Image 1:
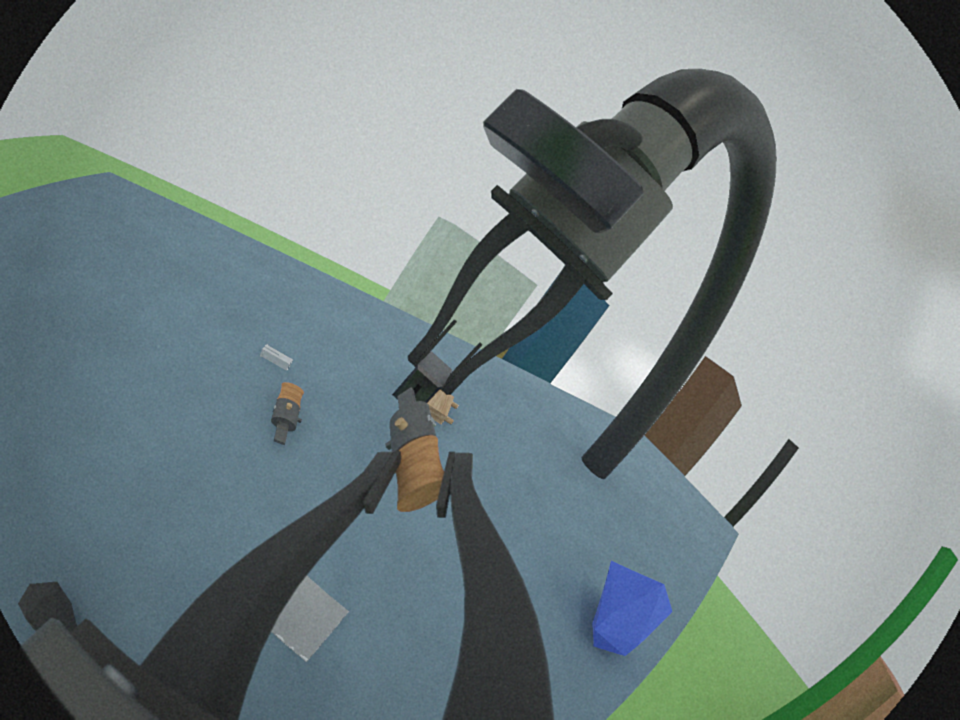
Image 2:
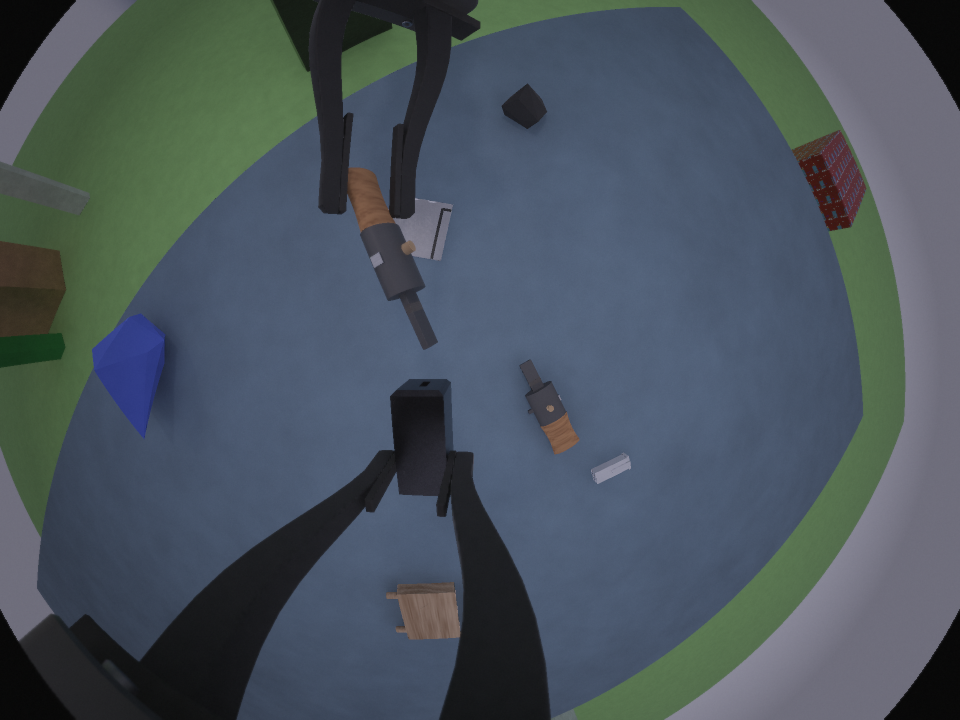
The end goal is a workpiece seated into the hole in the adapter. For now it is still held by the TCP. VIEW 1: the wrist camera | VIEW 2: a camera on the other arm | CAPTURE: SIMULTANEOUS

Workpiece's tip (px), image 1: (405,393)
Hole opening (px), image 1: (415,391)
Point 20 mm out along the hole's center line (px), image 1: (404,404)
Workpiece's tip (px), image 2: (430,346)
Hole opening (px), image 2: (424,383)
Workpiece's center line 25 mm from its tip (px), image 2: (400,277)
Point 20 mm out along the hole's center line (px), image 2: (422,324)
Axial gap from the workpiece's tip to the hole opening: 12.8 mm
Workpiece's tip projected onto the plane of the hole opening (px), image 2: (432,384)
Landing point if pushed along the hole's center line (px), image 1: (412,385)

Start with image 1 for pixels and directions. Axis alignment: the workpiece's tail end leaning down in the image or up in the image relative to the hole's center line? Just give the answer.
Down

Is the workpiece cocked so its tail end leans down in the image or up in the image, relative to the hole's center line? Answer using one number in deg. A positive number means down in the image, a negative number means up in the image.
13

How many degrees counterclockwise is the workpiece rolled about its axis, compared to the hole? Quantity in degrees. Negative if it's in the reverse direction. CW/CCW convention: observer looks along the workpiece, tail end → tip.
-16

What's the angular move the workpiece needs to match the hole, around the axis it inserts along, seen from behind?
16 degrees counterclockwise

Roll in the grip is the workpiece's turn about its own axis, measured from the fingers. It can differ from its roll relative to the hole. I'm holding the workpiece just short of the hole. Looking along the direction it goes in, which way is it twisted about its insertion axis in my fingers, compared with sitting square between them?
Counterclockwise

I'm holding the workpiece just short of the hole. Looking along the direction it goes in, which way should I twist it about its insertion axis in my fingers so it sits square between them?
Clockwise

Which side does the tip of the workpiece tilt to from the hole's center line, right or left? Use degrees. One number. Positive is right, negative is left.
-18

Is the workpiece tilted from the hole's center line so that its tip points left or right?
Left

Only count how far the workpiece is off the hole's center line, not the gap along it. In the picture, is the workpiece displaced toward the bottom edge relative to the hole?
No
